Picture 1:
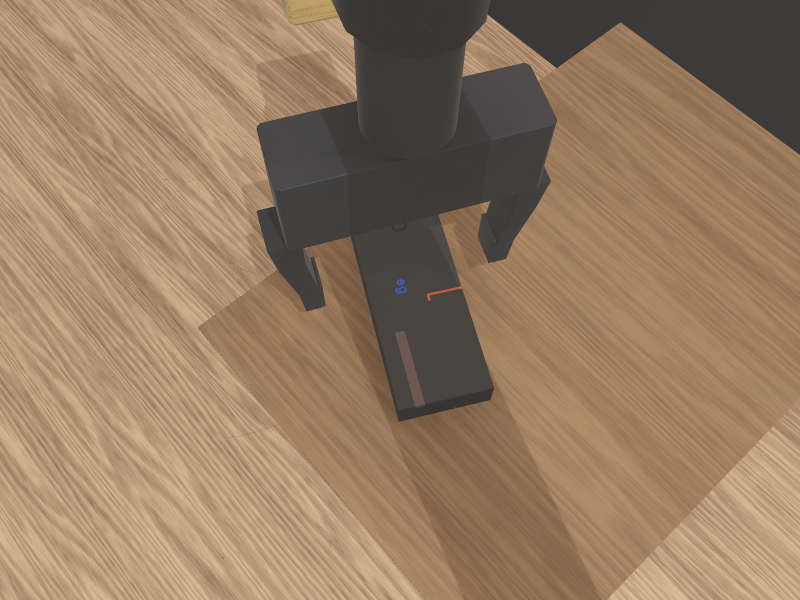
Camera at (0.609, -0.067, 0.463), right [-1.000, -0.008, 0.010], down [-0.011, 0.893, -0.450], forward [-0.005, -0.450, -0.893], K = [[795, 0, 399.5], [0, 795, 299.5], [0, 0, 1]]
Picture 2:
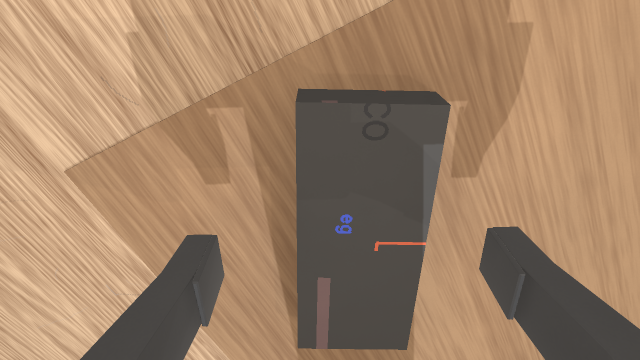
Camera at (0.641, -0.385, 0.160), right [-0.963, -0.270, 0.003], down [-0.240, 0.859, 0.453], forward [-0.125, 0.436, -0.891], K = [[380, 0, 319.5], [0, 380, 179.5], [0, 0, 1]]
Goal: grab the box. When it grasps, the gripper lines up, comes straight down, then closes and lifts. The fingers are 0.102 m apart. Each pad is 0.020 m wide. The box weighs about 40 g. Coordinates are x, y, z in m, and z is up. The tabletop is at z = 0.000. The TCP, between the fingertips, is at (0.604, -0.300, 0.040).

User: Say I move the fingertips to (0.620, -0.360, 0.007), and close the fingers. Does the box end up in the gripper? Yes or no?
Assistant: No

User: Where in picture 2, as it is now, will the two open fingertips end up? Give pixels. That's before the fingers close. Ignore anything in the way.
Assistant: (224, 75) and (483, 68)

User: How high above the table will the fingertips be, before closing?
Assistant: 0.007 m
